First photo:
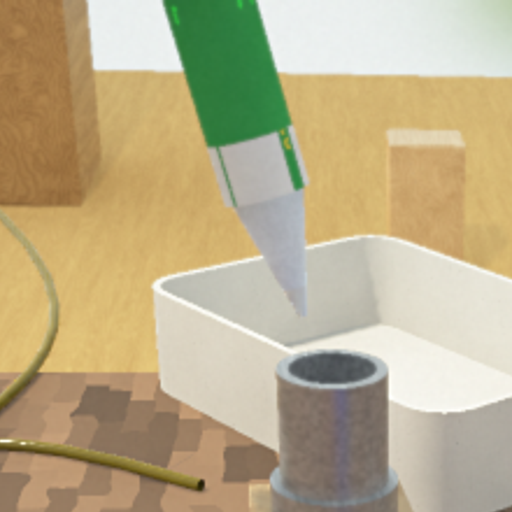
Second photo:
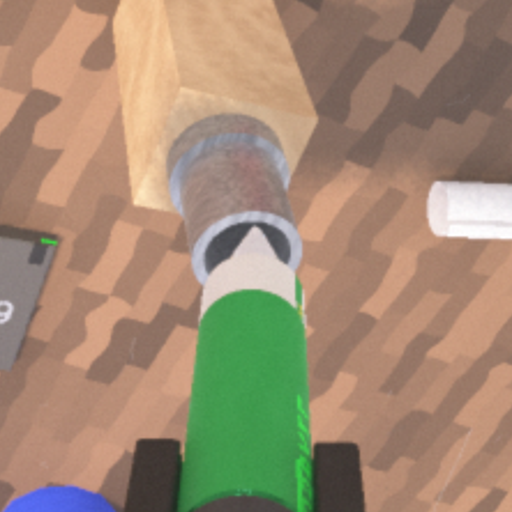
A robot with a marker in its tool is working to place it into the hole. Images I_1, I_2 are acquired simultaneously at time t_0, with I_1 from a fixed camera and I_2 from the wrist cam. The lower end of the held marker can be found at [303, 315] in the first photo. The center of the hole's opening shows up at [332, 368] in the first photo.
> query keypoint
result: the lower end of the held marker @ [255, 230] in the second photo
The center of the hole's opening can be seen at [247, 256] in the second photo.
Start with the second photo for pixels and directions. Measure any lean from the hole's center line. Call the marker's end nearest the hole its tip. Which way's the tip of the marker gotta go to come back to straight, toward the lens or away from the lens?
Toward
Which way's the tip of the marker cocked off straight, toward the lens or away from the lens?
Away
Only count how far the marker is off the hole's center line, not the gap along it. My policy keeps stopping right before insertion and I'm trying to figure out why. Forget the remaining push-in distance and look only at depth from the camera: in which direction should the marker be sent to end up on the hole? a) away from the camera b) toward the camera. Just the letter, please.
a
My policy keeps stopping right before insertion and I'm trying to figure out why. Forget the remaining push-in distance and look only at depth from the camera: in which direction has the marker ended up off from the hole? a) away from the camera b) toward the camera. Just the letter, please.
b
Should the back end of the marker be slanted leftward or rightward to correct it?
It should be slanted rightward.
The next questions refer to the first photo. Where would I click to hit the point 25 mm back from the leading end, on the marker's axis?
[265, 189]
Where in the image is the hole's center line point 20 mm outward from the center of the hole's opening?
[330, 266]
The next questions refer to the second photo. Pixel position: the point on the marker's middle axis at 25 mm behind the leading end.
[253, 302]
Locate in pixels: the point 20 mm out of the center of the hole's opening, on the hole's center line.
[265, 330]
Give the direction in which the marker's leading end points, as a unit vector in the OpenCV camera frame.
[0.03, -0.28, 0.96]
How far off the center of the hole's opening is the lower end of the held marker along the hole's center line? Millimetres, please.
6.9 mm
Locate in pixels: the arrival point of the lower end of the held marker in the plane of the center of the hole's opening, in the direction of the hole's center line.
[249, 207]
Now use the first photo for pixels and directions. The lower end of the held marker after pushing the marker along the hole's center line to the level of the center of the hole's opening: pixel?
[304, 349]
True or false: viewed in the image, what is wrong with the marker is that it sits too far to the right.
False
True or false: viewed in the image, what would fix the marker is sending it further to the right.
True
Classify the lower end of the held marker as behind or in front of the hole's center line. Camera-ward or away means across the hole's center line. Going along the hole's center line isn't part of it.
behind
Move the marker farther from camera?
No
